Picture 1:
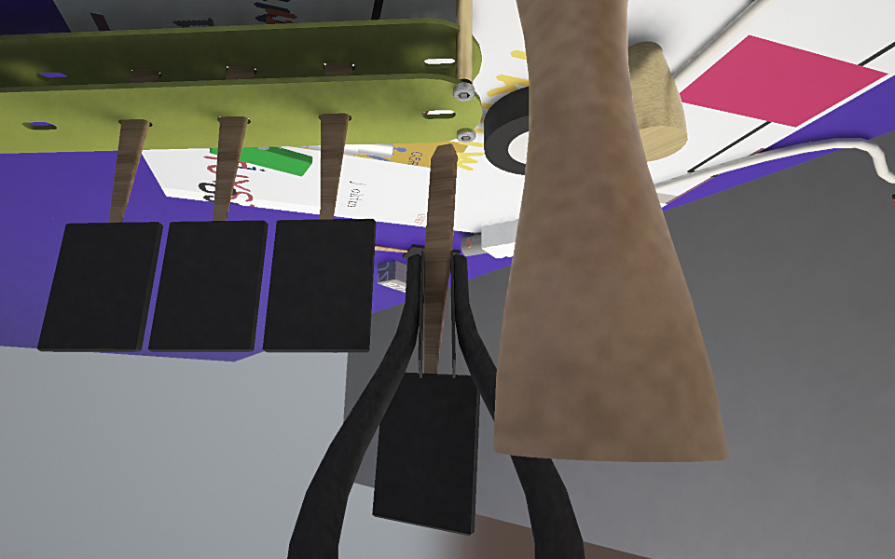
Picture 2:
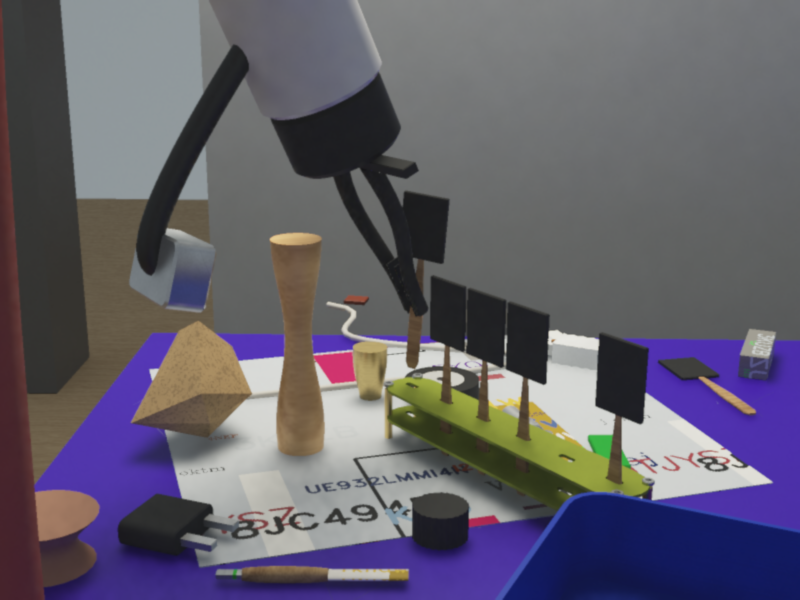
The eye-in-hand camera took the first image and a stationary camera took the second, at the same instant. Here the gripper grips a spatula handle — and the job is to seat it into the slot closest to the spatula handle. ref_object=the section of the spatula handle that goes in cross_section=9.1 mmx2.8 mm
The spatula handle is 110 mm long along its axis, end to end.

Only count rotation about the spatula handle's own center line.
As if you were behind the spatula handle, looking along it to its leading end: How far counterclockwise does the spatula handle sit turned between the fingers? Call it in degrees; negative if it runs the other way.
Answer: +27
